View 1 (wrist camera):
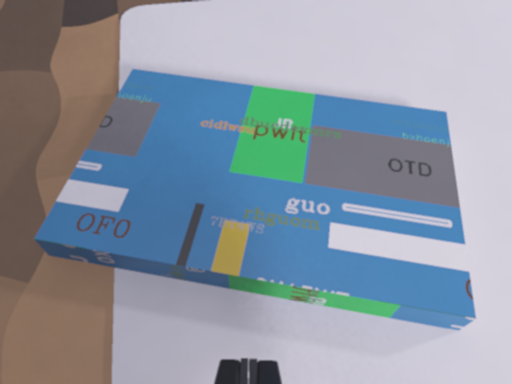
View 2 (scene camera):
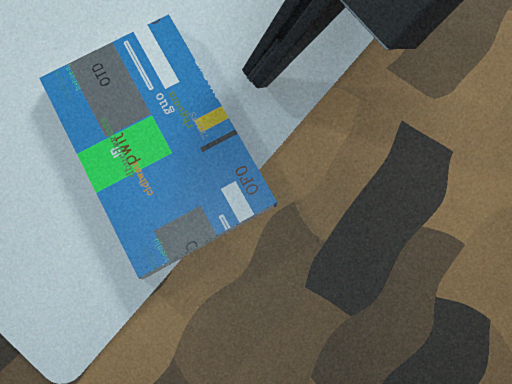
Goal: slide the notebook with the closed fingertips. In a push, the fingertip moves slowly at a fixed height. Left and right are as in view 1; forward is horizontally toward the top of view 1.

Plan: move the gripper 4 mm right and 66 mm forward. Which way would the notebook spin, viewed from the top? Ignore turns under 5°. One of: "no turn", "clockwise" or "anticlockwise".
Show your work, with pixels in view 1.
The push goes from [248, 376] to [260, 193].
In view 1, it goes mostly up.
The center of mass is at [266, 176].
The push's line passes through the center of mass.
Pushing up, through the center of mass, slides it with almost no turn.
Answer: no turn

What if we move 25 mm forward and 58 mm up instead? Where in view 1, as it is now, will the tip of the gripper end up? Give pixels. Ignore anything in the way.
[251, 190]
